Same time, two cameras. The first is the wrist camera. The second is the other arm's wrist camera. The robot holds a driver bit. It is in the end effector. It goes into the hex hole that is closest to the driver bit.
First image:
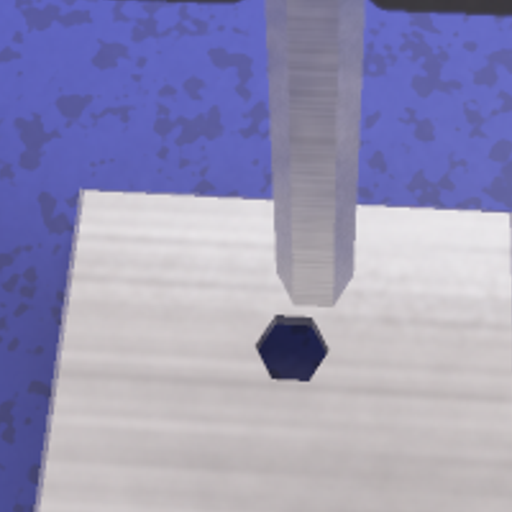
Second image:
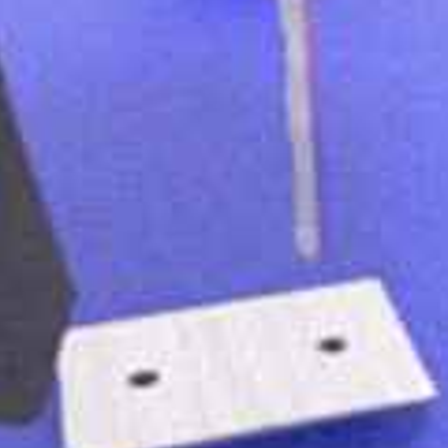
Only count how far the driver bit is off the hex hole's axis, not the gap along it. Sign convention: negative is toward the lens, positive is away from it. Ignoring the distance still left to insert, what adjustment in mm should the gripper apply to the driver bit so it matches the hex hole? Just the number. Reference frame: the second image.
1.7

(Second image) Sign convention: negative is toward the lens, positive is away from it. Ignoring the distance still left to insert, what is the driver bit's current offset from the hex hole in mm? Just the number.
-1.7

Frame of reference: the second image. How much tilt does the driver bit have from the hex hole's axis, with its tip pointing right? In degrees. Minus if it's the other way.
0
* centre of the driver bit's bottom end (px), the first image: (314, 275)
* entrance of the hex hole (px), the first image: (292, 347)
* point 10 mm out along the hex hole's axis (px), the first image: (292, 288)
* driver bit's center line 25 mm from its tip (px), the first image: (314, 58)
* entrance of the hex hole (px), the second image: (332, 345)
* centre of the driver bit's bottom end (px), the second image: (314, 249)
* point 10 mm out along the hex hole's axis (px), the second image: (328, 284)
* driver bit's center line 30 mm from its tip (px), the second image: (300, 32)
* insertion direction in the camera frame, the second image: [0.02, 0.86, 0.51]
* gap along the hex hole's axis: 16.7 mm
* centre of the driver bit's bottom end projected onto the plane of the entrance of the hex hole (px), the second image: (321, 352)
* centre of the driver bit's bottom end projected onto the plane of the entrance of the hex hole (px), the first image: (311, 377)
